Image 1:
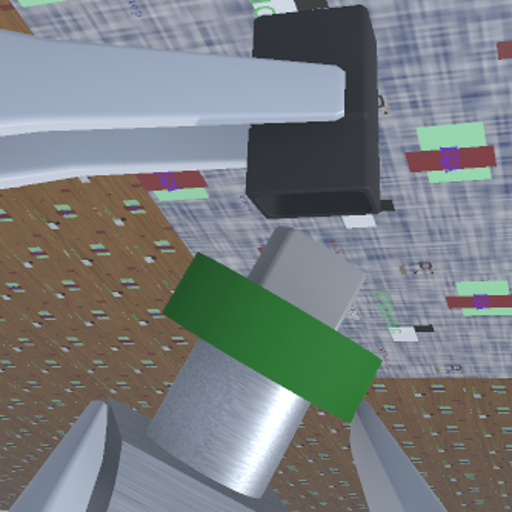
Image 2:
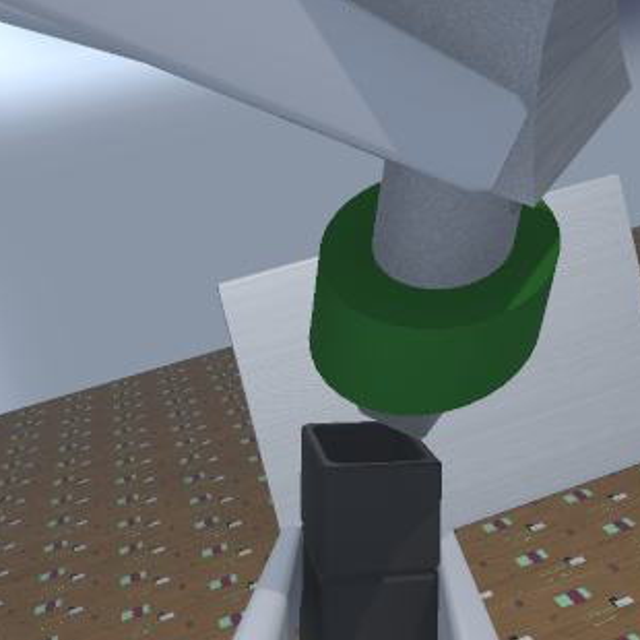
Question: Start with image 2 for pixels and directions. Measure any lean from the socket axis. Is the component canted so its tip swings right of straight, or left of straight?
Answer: Left
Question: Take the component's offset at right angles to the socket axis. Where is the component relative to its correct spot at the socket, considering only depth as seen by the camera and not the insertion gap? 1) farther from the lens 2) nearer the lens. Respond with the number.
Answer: 1
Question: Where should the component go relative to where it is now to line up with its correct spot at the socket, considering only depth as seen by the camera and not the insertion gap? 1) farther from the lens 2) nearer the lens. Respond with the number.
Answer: 2
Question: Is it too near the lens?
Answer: No
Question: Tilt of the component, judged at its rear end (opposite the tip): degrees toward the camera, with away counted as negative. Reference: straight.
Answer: 28°
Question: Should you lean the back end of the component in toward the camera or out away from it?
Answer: away
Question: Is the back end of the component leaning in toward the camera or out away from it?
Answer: toward
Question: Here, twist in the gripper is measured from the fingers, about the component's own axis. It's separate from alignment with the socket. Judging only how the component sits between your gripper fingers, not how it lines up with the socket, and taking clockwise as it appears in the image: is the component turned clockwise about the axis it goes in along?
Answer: Yes
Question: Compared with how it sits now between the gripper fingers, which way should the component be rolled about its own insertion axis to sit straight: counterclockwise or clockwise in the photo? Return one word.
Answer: counterclockwise
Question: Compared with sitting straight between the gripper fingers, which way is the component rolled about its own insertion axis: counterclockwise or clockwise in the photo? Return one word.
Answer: clockwise
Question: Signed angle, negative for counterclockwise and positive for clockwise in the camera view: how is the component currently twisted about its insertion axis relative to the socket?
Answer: 36°
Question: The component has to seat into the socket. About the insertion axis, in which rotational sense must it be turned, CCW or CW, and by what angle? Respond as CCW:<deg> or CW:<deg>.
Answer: CCW:36
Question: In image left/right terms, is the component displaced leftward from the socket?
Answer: No
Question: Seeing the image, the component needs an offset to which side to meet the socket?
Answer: The left
